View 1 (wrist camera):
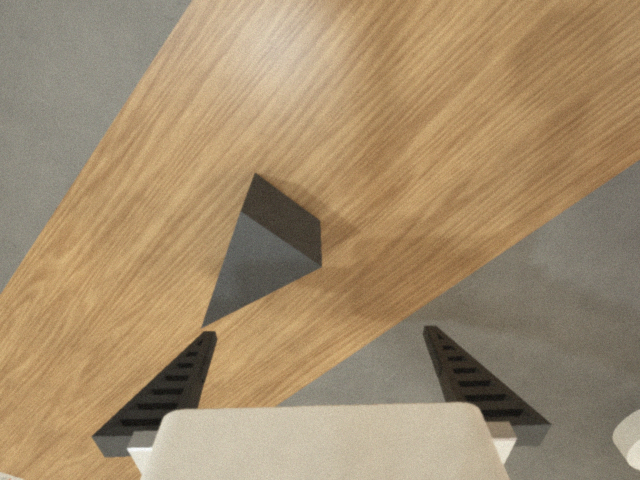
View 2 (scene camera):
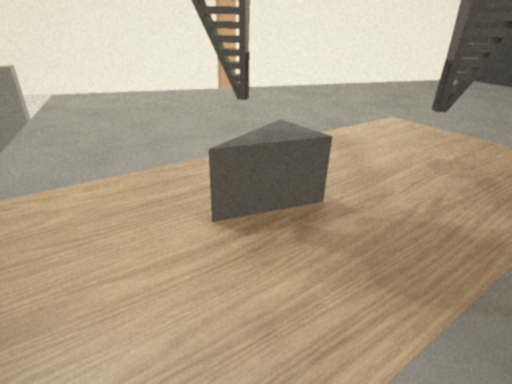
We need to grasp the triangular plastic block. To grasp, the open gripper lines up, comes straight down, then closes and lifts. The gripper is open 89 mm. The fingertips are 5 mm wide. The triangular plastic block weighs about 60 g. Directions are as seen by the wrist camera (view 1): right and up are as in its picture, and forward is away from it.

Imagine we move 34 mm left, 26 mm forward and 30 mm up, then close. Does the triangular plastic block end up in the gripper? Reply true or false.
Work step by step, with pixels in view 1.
Open fingertips: (163, 261) and (340, 256)
Their height above the table: 27 mm
Way in: clear.
The fingers overlap it by 17 mm from their tips.
Width at the pads: 37 mm
Once gripped, the pads press on it about 20° from head-on.
Weight: about 60 g
Center of mass: (258, 247), 7 mm horizontally from the middle of where it's gripped
The pads can hold that.
Answer: true
